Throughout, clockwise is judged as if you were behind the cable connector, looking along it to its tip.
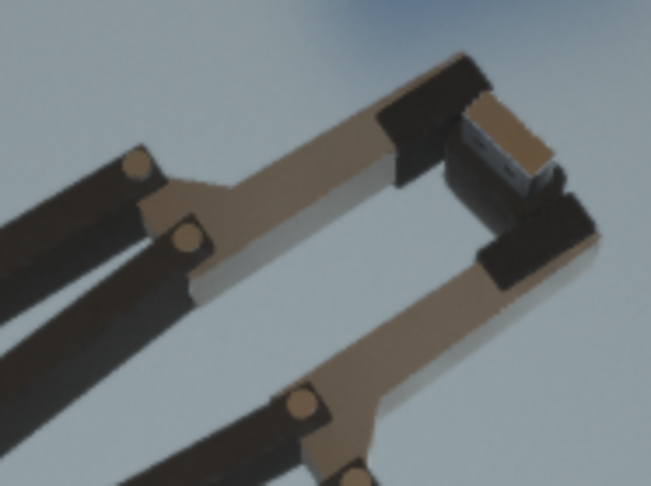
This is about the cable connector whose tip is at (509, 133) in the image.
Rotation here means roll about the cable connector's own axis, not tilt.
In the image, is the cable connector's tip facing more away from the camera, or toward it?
toward

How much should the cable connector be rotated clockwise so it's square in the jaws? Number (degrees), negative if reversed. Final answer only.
-10
